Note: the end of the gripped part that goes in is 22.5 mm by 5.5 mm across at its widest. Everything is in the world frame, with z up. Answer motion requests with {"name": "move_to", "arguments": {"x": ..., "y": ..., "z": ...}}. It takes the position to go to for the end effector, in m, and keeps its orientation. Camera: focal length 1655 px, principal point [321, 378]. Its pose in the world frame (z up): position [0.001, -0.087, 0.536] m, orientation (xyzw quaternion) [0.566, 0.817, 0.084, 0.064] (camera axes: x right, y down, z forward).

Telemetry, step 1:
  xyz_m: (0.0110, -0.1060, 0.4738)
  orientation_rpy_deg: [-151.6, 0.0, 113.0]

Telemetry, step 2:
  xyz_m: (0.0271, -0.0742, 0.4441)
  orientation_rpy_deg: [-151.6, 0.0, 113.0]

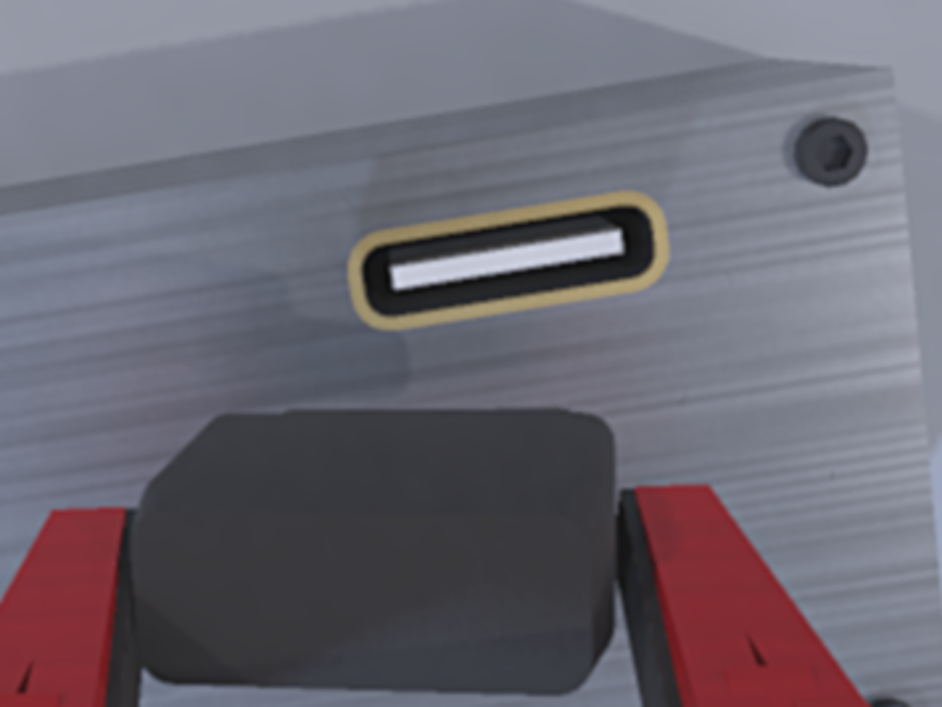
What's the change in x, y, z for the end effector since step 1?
(0.0161, 0.0318, -0.0297)
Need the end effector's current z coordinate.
0.4441
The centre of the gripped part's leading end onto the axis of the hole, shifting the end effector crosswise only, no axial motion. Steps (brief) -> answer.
Now at (0.0271, -0.0742, 0.4441)
Move by (-0.0129, 0.0026, 0.0000)
x: 0.0271 - 0.0129 = 0.0142
y: -0.0742 + 0.0026 = -0.0716
z: 0.4441 + 0.0000 = 0.4441
Final answer: {"name": "move_to", "arguments": {"x": 0.0142, "y": -0.0716, "z": 0.4441}}
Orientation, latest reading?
[-151.6, 0.0, 113.0]
